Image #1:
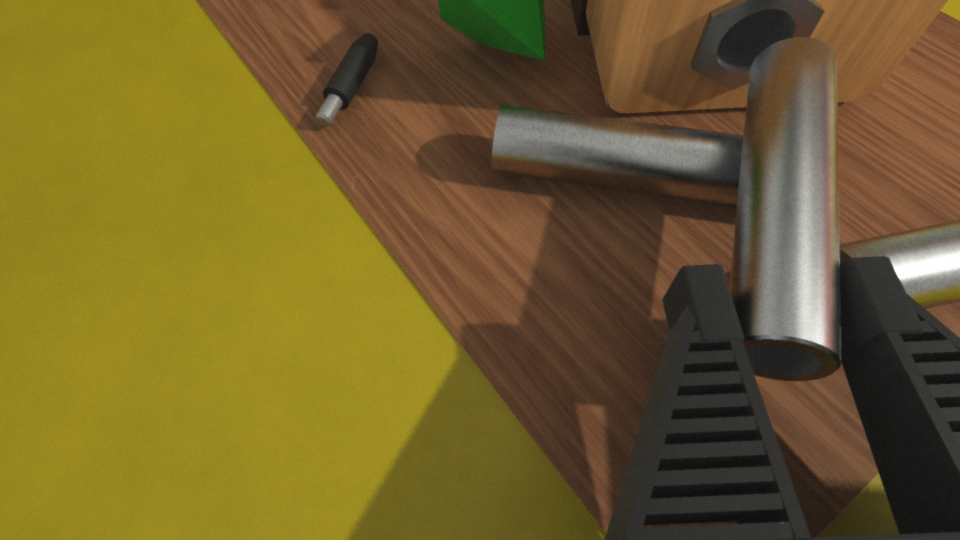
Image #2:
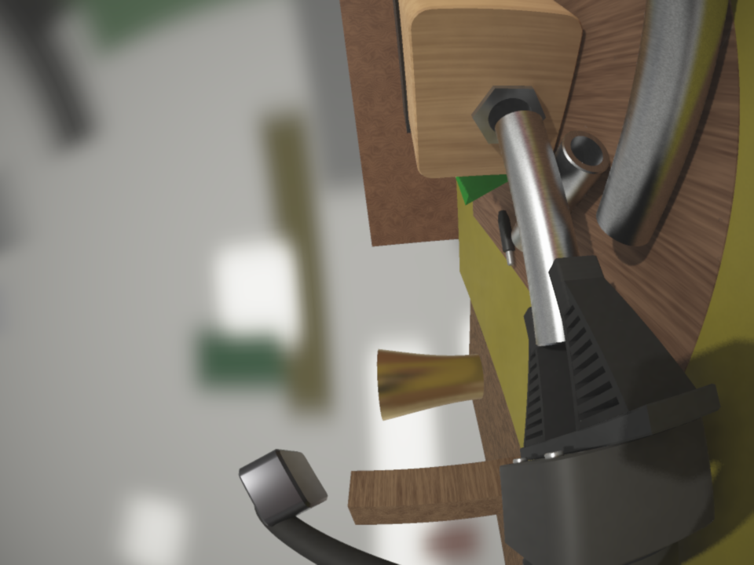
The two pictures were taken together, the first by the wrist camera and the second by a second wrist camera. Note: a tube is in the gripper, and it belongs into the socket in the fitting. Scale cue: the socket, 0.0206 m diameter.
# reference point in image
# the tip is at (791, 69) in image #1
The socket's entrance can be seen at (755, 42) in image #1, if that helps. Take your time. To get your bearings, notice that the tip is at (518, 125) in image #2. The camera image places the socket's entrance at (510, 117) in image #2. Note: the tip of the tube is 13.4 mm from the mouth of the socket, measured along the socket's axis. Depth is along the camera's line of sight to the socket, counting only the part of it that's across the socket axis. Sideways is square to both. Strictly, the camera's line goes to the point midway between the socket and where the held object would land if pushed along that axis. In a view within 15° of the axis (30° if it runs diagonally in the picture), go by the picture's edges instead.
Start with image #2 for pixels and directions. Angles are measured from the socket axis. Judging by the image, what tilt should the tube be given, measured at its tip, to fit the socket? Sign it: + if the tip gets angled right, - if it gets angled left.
-9°
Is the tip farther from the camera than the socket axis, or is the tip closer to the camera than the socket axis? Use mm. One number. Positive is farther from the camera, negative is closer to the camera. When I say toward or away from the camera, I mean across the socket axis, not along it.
-5.2
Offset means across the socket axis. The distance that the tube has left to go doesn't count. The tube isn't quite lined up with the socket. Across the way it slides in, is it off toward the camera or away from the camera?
toward
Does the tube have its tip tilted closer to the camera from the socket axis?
yes
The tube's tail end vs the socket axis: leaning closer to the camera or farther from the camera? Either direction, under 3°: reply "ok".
farther
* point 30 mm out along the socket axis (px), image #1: (789, 118)
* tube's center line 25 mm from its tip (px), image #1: (788, 137)
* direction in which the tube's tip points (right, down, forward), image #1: [0.30, -0.84, 0.46]
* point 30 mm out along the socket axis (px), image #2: (532, 161)
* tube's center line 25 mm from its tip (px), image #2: (534, 179)
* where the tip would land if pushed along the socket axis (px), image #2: (509, 107)
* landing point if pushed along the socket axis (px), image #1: (775, 37)
